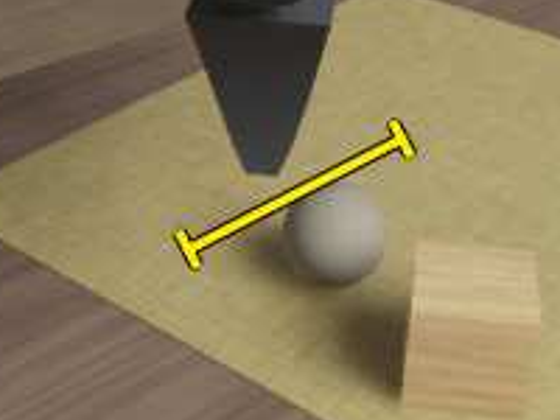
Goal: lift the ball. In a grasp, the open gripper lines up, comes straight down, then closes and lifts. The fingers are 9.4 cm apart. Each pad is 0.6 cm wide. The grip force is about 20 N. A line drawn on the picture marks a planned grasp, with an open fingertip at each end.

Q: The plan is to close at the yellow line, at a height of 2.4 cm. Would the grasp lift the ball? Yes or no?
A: No
